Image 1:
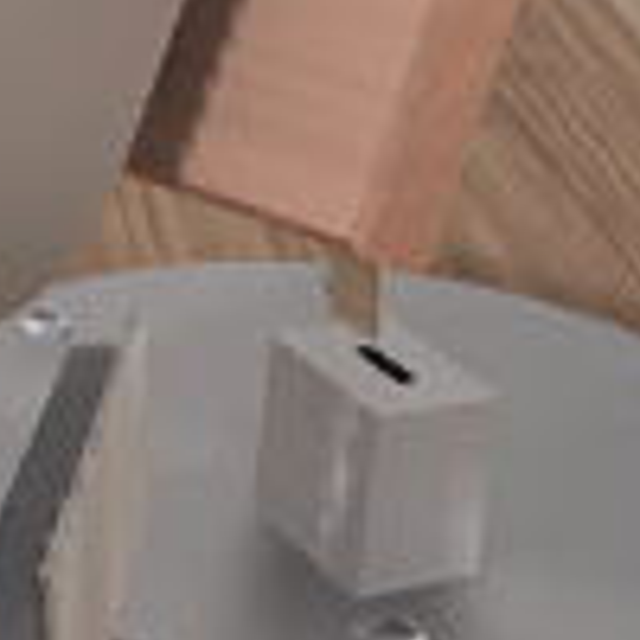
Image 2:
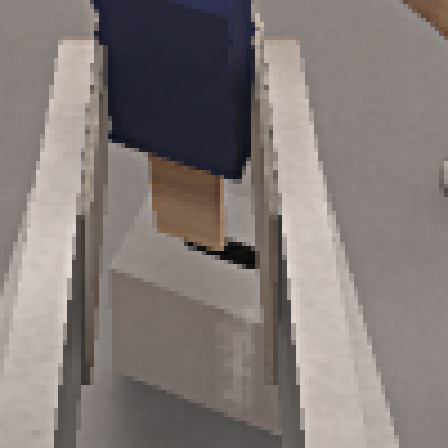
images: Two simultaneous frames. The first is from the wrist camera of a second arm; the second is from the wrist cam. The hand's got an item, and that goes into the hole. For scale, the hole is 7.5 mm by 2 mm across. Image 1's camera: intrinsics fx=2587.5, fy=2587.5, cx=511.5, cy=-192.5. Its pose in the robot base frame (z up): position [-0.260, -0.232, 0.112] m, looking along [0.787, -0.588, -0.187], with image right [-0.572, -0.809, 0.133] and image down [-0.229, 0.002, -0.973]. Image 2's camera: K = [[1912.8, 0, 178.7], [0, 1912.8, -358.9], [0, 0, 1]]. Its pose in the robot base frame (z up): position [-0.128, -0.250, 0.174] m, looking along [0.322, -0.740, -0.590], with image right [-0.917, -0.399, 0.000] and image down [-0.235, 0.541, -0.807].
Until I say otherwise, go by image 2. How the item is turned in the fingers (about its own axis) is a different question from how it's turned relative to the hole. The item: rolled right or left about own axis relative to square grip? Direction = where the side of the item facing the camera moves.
left
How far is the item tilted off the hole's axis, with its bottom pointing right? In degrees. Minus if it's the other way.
3
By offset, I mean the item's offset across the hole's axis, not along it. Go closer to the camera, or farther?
Farther.
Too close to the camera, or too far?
Too close.
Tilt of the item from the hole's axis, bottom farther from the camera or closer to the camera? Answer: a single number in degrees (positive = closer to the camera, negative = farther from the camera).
-4
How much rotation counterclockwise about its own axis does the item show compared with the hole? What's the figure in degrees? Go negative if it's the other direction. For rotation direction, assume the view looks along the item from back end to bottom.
1
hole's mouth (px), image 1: [385, 364]
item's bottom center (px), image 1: [355, 324]
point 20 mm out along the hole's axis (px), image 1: [414, 146]
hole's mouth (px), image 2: [222, 248]
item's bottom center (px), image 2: [191, 235]
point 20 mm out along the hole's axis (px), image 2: [226, 107]
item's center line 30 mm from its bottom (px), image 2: [175, 34]
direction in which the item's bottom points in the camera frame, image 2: [0.05, 0.76, 0.65]
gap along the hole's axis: 3.0 mm
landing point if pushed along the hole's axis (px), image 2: [190, 255]
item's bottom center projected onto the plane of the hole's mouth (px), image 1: [351, 356]
